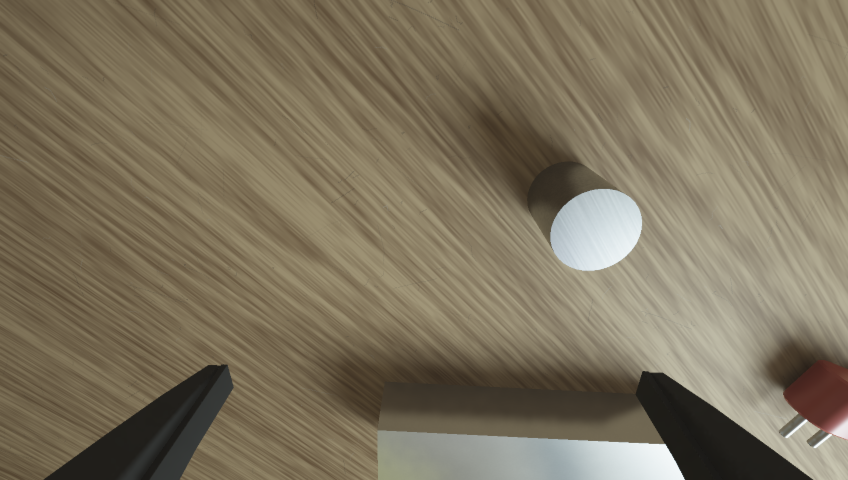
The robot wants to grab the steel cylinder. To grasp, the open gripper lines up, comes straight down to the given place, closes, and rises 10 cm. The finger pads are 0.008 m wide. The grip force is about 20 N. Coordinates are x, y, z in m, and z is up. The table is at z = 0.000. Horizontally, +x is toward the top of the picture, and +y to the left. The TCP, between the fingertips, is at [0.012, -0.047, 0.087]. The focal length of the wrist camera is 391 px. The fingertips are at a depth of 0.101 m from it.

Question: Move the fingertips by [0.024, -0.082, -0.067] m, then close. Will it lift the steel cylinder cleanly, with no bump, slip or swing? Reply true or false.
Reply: true
